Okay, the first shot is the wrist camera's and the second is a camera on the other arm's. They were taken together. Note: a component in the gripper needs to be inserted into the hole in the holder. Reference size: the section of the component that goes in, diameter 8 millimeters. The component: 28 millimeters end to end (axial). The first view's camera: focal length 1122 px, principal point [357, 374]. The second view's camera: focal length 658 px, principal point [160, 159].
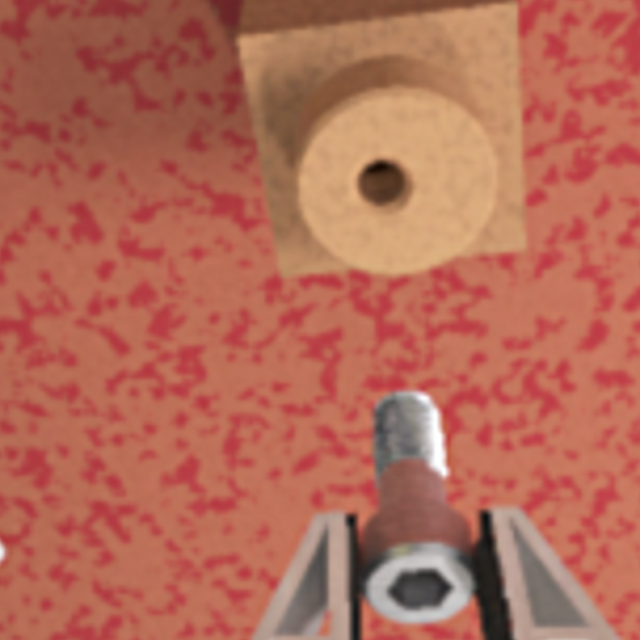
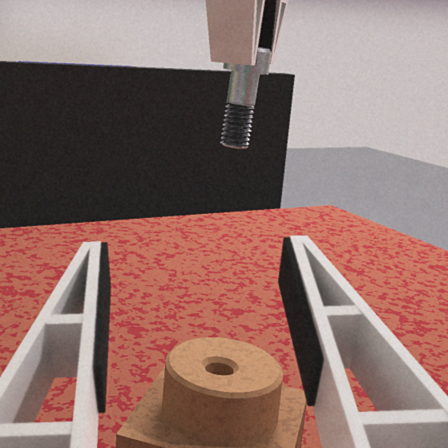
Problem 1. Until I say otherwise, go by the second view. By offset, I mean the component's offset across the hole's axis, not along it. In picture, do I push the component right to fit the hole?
Yes
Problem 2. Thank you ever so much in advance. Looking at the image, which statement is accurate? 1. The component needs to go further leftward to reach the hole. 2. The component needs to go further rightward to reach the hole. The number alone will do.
2
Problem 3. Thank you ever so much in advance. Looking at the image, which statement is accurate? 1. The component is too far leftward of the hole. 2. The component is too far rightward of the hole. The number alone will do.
1
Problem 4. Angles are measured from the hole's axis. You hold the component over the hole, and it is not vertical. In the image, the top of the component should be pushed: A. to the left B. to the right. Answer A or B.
A
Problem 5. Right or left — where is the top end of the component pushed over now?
It is pushed over to the right.
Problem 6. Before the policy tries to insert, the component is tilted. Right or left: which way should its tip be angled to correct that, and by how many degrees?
Right, 3 degrees
